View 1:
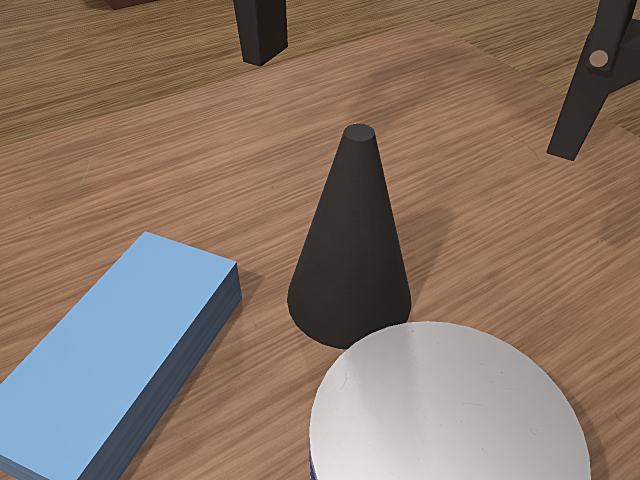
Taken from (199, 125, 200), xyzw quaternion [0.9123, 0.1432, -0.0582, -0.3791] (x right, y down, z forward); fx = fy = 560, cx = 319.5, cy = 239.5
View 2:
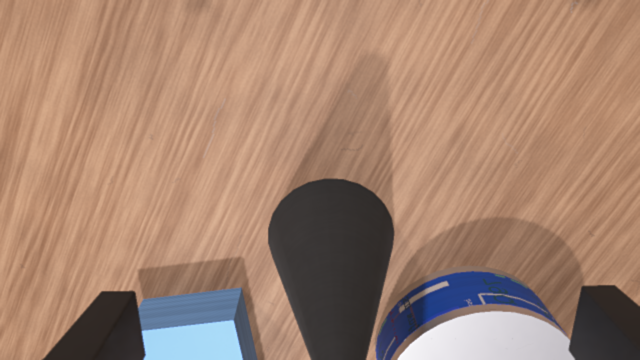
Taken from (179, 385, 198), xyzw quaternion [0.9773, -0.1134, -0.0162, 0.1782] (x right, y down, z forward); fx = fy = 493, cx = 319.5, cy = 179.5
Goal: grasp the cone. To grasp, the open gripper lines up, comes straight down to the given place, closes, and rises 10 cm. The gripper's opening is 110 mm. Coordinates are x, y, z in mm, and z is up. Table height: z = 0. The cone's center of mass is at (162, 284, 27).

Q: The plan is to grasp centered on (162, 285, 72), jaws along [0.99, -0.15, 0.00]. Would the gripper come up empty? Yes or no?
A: No
